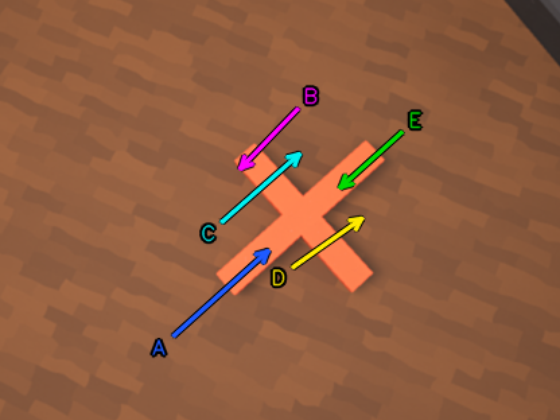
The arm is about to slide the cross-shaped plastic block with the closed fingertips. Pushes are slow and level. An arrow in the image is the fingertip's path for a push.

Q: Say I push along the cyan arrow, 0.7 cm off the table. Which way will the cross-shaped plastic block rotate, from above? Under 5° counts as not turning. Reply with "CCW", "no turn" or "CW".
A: CW
